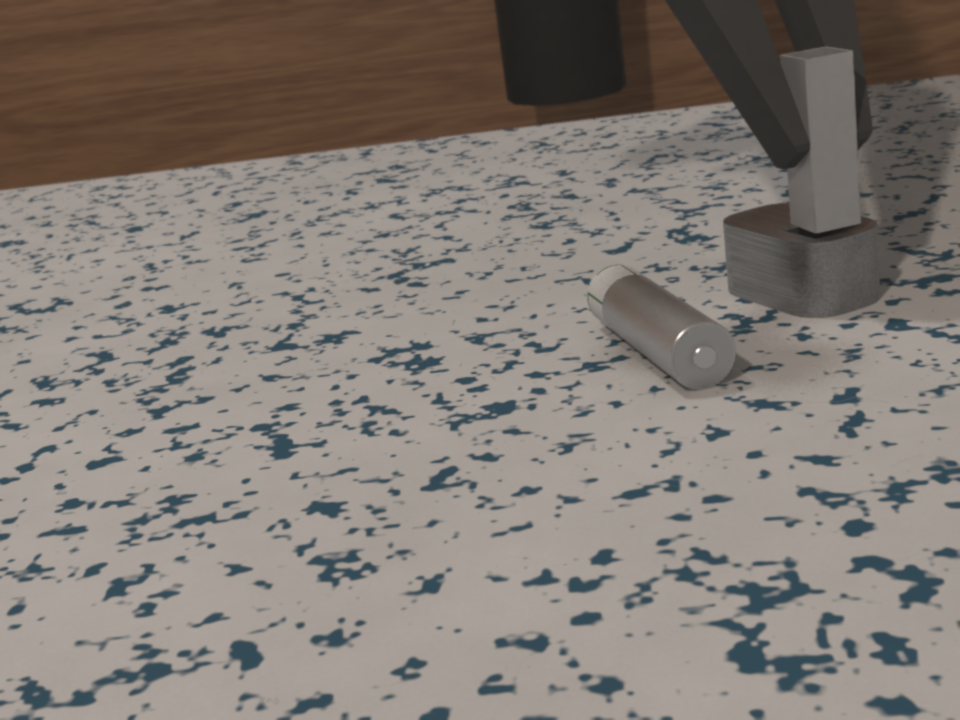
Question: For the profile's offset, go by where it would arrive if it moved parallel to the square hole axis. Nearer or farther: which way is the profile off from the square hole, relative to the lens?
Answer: Nearer
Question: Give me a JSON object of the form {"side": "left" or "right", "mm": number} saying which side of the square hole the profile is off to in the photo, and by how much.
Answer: {"side": "right", "mm": 1.6}
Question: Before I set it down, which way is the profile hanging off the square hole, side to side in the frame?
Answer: Right
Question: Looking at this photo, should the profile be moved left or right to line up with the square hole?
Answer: It should be moved left.
